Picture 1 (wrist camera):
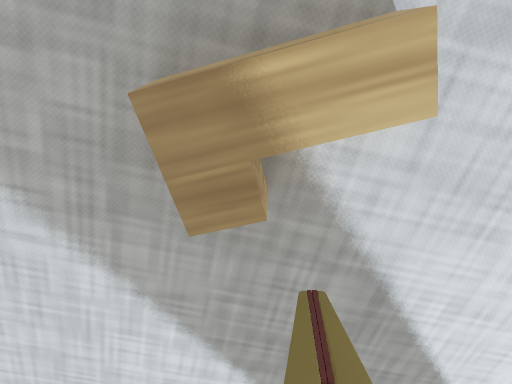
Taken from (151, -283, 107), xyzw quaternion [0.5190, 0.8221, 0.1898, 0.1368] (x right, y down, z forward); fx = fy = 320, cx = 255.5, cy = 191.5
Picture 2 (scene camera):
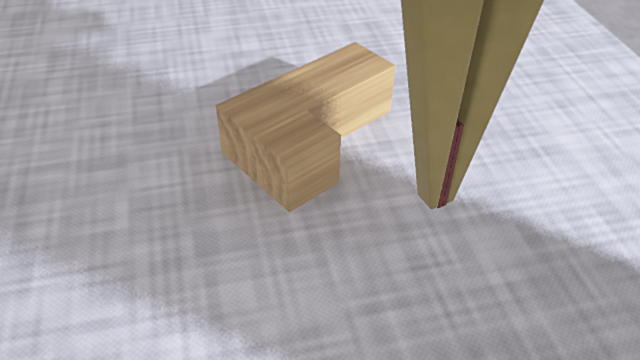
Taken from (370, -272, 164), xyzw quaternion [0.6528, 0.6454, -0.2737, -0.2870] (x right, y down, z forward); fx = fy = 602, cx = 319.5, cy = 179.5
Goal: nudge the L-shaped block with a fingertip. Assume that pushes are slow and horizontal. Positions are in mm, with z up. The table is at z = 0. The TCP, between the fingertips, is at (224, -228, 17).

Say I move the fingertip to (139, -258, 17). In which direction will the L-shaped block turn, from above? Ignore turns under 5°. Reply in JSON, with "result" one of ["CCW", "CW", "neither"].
{"result": "CCW"}

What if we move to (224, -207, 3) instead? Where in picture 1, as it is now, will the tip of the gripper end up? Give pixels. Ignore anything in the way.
(350, 289)
